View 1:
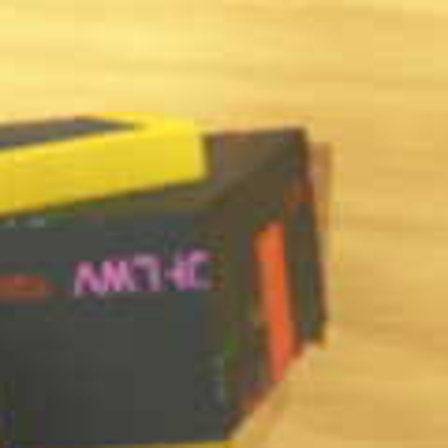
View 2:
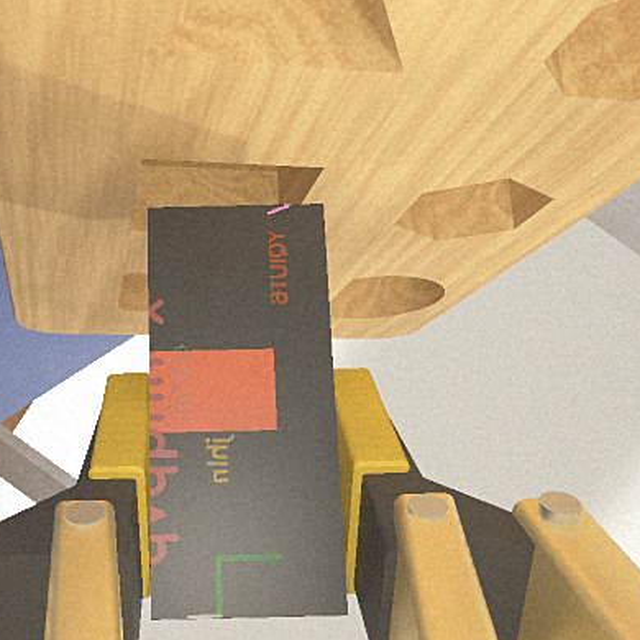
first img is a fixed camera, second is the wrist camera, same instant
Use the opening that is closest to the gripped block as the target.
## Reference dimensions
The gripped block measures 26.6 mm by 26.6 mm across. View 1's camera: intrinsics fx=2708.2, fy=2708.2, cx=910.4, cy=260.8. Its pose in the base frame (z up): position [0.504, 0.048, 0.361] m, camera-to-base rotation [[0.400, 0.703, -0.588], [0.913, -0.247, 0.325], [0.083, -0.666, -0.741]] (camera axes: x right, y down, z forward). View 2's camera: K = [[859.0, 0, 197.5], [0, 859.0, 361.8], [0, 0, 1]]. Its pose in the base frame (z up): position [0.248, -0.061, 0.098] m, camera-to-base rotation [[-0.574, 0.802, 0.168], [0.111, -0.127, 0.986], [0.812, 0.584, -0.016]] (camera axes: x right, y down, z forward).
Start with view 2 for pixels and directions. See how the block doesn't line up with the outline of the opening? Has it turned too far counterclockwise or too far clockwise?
counterclockwise
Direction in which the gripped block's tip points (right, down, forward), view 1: [-0.02, -0.21, 0.98]
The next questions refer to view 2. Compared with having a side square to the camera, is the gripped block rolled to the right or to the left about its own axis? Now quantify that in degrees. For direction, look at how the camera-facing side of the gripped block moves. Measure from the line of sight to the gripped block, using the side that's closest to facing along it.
3 deg right
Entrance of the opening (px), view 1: (224,237)
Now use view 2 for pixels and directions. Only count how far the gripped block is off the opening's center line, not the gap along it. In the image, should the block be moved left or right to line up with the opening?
Left
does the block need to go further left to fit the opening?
yes
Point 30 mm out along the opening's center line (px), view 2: (223,377)
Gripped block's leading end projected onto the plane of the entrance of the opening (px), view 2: (231,203)
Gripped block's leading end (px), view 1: (217,231)
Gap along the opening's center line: 6.2 mm
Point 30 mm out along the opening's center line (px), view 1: (169,285)
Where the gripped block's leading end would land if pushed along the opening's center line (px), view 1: (228,222)
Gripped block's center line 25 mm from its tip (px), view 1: (171,270)
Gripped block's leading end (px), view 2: (232,238)
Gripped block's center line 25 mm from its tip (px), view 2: (237,385)
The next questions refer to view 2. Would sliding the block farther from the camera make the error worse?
Yes
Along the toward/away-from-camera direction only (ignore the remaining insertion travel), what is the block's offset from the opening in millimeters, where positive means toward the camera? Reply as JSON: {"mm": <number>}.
{"mm": -0.9}
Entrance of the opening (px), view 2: (218,201)
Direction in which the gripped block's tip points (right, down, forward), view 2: [-0.02, -0.97, 0.23]
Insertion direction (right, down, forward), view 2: [-0.02, -0.97, 0.23]
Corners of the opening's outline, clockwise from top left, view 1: (123,127), (333,144), (323,346), (117,329)
